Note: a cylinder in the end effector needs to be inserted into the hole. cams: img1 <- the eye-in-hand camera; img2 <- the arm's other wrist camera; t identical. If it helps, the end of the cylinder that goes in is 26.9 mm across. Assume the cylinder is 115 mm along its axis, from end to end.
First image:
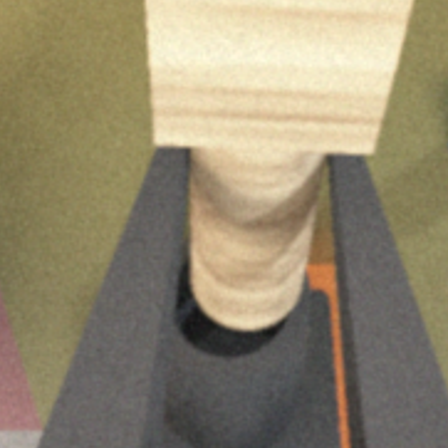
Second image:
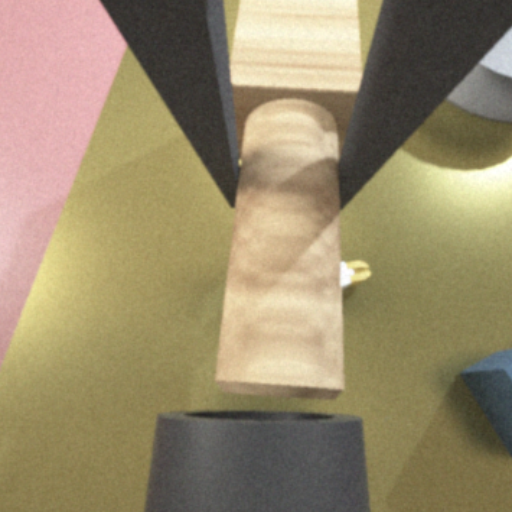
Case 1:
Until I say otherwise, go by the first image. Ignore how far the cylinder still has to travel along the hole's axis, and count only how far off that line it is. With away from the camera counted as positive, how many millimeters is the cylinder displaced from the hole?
2.3 mm
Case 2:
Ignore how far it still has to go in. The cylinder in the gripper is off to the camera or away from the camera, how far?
Away from the camera, 2.3 mm.
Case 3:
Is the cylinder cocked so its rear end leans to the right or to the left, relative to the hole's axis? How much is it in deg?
Right, 2.8°
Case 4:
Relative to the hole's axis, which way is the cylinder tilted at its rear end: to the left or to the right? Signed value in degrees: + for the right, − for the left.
2.8
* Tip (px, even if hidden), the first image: [246, 277]
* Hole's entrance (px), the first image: [231, 294]
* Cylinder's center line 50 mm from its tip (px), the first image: [259, 143]
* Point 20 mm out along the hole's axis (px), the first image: [230, 249]
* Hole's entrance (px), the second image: [259, 414]
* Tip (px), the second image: [278, 395]
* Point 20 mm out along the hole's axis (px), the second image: [262, 310]
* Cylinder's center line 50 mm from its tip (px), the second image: [288, 186]
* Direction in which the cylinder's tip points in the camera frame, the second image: [-0.06, 0.89, -0.46]
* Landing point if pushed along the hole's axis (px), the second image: [278, 414]
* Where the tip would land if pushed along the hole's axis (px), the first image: [246, 284]
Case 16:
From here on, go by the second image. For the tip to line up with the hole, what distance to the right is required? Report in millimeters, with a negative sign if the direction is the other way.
-3.7
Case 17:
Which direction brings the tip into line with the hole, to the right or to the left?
Left
